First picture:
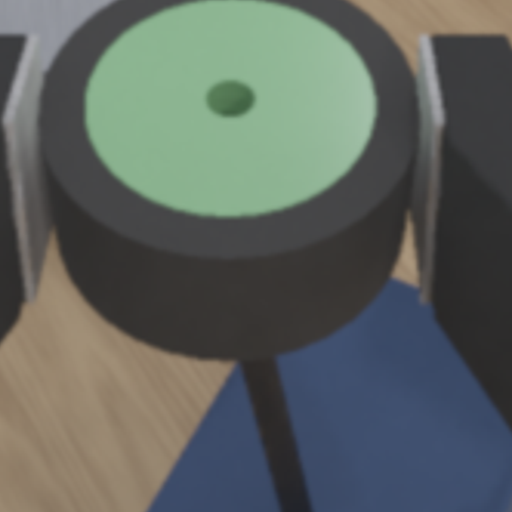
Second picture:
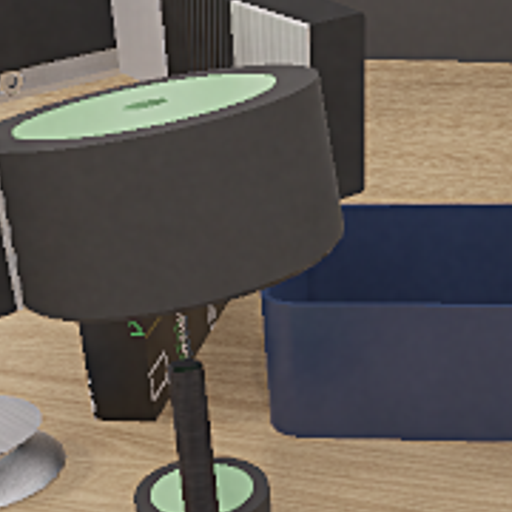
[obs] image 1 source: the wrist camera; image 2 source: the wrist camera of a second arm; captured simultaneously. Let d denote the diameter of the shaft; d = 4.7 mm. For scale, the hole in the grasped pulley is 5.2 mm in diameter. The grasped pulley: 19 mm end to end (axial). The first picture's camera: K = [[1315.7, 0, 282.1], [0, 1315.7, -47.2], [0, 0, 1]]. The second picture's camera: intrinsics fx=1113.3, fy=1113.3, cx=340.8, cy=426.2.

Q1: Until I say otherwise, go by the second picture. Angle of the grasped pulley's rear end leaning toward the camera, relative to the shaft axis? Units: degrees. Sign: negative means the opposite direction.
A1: +5
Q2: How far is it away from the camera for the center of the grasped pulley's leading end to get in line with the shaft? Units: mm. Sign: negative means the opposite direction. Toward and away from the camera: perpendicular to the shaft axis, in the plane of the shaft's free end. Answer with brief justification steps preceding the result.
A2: The second picture: leading end at (182, 260), shaft at (184, 363)
The first picture: leading end at (231, 208), shaft at (242, 302)
Let g be the gap along the axis, d the offset away from the second picture's camera, and s the offset to the right in the second picture
s ≈ 1.1 mm
In the second picture it looks 12.2 mm out along the axis: 0.96 g + 0.28 d = 12.2
In the first picture it looks 10.2 mm out along the axis: 0.55 g - 0.61 d + 0.56 s = 10.2
Solving: g = 13.7 mm, d = -3.4 mm
Final answer: +3.4
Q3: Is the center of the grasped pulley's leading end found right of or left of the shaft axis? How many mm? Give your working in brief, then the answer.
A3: Leading end at (182, 260), shaft at (184, 363)
Gap along the axis ≈ 13.6 mm
Pushed straight on, it lands at (194, 369)
Its miss has a component of 9.2 px right
Scale that way ≈ 8.06 px/mm
Offset = 9.2 / 8.06 = 1.1 mm
Final answer: Right, 1.1 mm
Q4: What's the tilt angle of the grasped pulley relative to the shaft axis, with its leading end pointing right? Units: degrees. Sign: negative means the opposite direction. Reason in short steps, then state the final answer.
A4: Leading end at (182, 260)
10 mm back along its center line: (162, 178)
If it were straight, that would be at (172, 176)
The difference has a component of 10.2 px left
At about 8.69 px/mm, that's 10.2 / 8.69 = 1.2 mm
Its rear end leans asin(1.2 / 10) = 7° that way, so its leading end points right
Final answer: +7
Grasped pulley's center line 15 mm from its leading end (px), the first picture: (230, 121)
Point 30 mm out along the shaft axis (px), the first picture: (201, 141)
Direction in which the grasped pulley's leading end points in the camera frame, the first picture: [-0.02, 0.75, 0.66]
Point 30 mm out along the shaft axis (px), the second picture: (156, 118)
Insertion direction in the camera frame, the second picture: [0.06, 0.94, 0.35]
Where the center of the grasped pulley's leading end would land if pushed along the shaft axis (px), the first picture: (248, 277)
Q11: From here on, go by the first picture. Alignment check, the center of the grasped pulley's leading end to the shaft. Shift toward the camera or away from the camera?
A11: Toward
